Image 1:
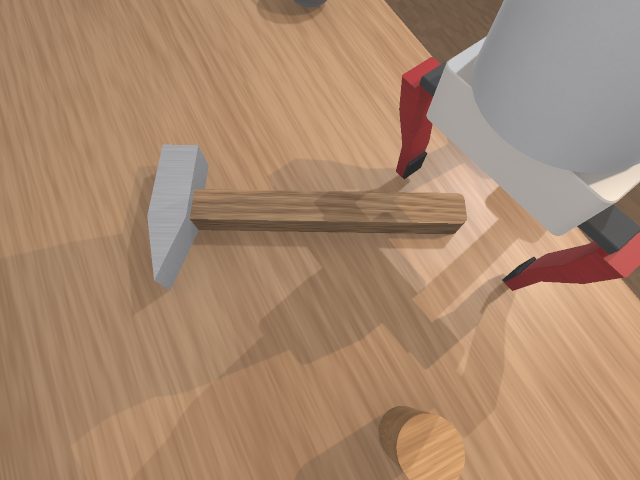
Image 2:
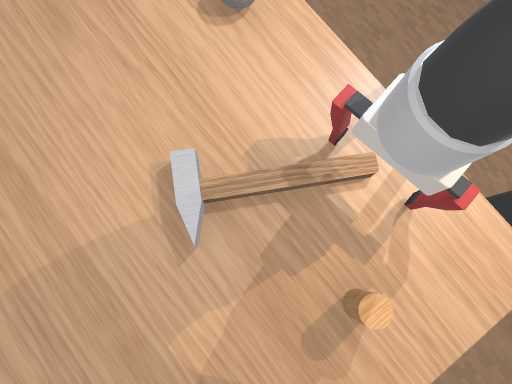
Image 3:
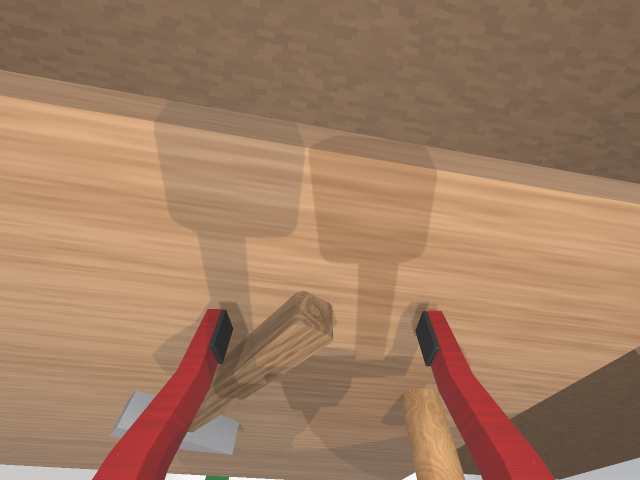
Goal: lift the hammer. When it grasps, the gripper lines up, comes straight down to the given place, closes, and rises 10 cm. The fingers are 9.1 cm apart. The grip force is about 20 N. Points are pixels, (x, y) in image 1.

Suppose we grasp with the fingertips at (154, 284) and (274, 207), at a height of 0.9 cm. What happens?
A finger hits the hammer on the way in.
